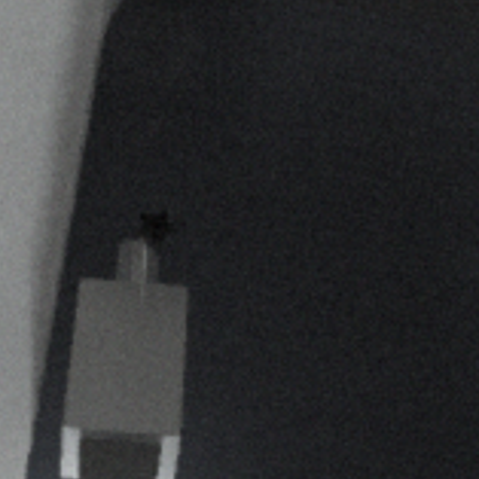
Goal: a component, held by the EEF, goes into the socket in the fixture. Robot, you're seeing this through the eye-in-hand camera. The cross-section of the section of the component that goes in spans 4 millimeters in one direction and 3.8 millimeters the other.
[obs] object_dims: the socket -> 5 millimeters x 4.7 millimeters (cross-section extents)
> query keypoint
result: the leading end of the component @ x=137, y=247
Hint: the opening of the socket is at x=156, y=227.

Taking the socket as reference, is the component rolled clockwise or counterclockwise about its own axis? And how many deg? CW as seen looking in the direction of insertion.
counterclockwise, 7 degrees

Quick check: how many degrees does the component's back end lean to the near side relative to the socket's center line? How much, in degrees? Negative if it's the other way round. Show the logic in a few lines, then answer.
If it were straight, the component would be seen about 39° from end-on
It's seen about 42° from end-on
Its back end leans 42 - 39 = 3° to the far side, so its leading end points to the near side
So: -3

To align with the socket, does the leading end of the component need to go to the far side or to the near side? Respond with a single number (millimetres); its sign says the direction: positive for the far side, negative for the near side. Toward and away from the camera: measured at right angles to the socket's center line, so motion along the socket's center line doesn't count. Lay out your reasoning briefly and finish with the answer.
Leading end at x=137, y=247, socket at x=156, y=227
Gap along the axis ≈ 7.1 mm
Pushed straight in, it lands at x=141, y=199
Its miss has a component of 27.1 px to the near side
Scale that way ≈ 8.4 px/mm
Offset = 27.1 / 8.4 = 3.2 mm
So: 3.2

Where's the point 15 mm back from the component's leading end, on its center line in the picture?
x=127, y=365
